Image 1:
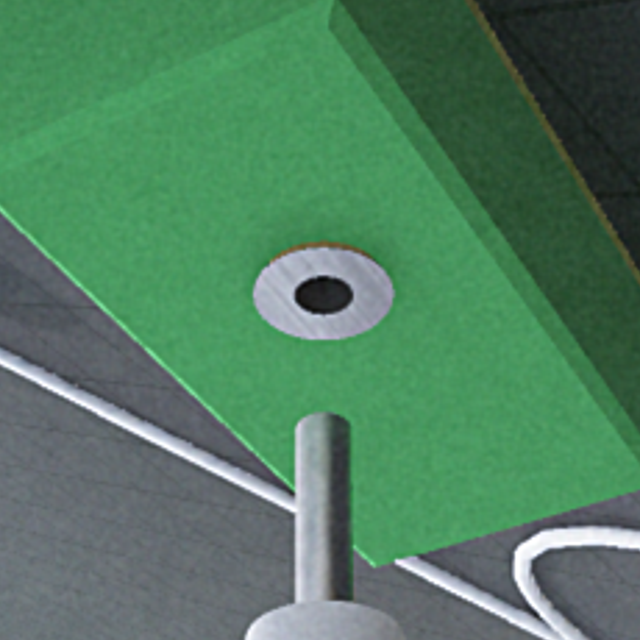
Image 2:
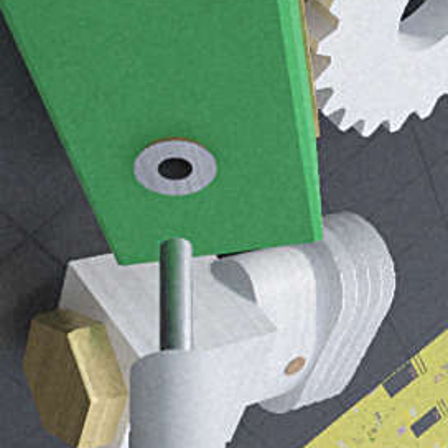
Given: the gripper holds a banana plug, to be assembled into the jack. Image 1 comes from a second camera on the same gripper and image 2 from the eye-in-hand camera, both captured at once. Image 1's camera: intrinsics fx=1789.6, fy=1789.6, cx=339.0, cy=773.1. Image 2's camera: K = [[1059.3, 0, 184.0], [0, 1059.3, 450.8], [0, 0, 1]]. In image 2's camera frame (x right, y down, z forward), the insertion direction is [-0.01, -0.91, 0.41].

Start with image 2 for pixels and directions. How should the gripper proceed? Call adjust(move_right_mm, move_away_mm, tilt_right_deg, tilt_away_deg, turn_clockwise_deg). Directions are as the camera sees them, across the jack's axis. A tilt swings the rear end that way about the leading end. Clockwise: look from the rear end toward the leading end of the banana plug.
adjust(0.0, 0.0, 0, 0, 0)
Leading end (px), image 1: [324, 422]
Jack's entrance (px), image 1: [323, 295]
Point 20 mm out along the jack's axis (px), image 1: [324, 521]
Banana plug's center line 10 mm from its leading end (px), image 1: [325, 540]
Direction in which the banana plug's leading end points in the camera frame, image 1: [-0.01, -0.91, 0.41]
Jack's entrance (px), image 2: [175, 168]
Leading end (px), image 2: [175, 243]
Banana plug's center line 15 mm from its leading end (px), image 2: [176, 350]
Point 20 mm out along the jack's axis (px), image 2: [175, 302]
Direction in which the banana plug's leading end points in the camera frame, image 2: [-0.01, -0.91, 0.41]
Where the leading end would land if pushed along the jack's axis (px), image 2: [175, 168]
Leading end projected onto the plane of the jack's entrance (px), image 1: [323, 295]
